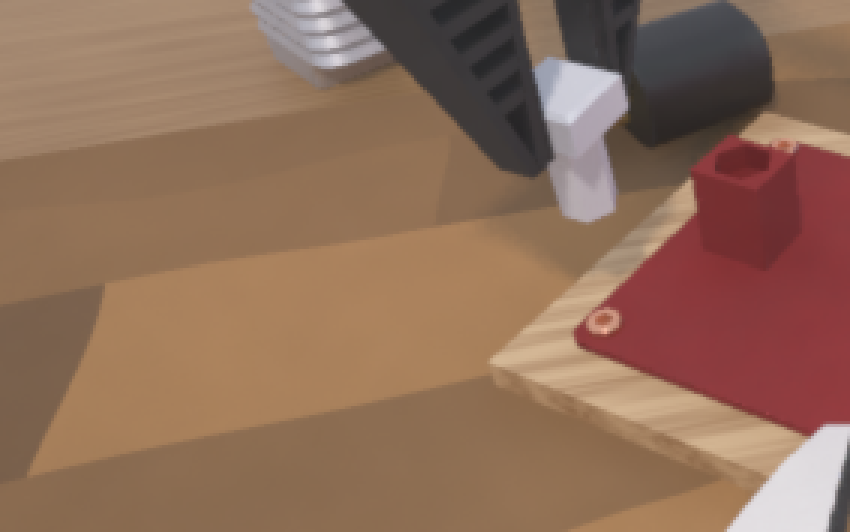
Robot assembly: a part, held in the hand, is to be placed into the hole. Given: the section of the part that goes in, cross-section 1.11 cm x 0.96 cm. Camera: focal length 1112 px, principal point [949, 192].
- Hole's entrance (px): [742, 161]
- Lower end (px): [590, 206]
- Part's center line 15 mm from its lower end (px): [573, 145]
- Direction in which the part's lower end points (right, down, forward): [0.00, 0.75, 0.66]
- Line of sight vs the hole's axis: 55 deg
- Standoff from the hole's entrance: 3 mm
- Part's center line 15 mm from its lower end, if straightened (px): [575, 142]
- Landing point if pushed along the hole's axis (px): [593, 217]
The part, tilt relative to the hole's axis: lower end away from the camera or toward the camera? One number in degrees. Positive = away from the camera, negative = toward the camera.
4
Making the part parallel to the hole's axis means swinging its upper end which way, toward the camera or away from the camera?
Away
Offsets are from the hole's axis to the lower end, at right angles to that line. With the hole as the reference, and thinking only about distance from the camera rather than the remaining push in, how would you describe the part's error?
Closer to the camera than the target
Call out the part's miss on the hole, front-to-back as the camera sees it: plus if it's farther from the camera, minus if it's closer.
-10 mm
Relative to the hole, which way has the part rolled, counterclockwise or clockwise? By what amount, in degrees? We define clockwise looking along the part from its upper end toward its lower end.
4 deg counterclockwise
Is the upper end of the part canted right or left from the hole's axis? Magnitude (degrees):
2 deg left
